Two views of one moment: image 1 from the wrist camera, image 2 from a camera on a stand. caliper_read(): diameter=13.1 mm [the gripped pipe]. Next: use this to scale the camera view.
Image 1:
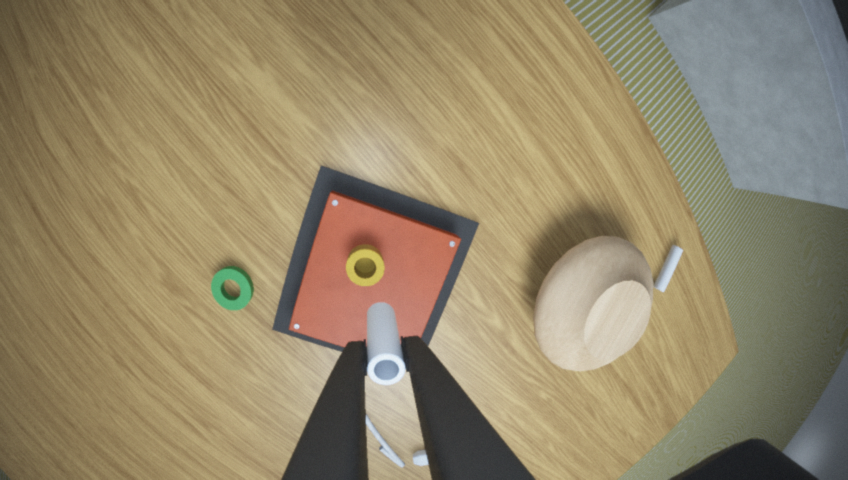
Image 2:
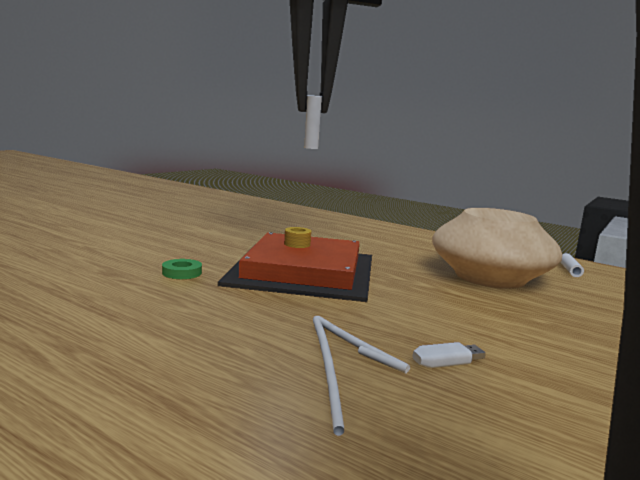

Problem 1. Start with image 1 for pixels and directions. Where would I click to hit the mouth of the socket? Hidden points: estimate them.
[365, 268]
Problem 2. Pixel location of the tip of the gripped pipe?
[380, 315]
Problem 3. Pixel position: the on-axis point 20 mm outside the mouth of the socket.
[365, 277]
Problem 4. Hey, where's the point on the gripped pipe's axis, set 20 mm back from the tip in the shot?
[382, 334]
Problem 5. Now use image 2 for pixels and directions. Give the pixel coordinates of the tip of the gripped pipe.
[311, 148]
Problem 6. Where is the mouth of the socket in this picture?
[298, 229]
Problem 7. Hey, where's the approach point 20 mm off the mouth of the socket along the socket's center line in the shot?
[299, 209]
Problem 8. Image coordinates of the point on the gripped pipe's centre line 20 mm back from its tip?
[312, 126]
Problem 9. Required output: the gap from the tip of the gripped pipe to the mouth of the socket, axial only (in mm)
78
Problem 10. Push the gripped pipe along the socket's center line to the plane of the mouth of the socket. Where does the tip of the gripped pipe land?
[305, 229]
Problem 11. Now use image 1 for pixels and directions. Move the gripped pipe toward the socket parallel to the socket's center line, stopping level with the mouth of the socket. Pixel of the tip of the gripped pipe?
[376, 267]
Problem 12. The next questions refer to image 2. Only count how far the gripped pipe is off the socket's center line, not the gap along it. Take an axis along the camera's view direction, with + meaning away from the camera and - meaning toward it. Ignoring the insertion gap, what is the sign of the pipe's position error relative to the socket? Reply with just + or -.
+
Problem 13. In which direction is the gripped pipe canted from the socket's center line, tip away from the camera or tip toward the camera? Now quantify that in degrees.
0 deg
